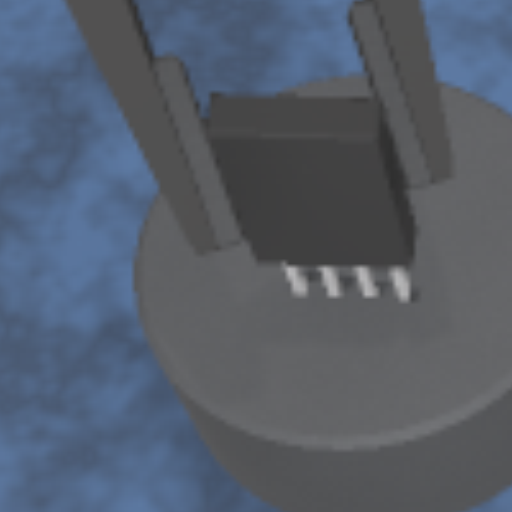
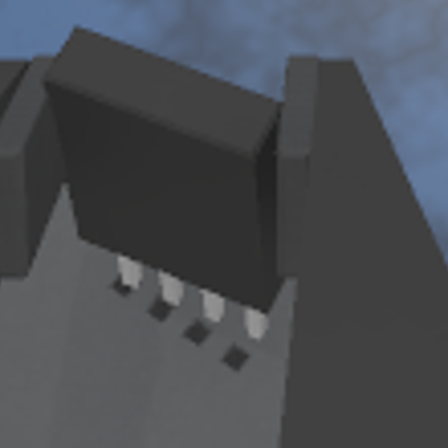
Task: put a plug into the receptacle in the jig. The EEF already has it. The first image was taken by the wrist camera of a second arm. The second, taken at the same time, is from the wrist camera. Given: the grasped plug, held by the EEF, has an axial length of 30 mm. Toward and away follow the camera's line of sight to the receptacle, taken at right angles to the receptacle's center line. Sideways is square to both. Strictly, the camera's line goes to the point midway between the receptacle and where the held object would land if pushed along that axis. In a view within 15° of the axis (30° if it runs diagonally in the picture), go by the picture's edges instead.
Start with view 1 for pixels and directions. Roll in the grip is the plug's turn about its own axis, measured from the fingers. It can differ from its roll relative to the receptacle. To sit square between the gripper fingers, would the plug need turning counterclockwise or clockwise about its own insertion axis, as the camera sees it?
Counterclockwise

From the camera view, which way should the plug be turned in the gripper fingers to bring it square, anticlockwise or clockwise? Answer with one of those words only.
anticlockwise

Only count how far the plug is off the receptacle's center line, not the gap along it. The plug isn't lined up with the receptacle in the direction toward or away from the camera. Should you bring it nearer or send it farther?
Farther

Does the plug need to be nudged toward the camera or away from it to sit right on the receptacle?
Away from it

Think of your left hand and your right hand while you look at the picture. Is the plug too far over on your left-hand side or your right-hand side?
It's too far over on the left-hand side.

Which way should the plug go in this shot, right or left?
It should go right.

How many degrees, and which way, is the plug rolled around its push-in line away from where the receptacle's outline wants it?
10.5° counterclockwise.

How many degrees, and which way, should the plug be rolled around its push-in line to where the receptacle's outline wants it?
10.5° clockwise.
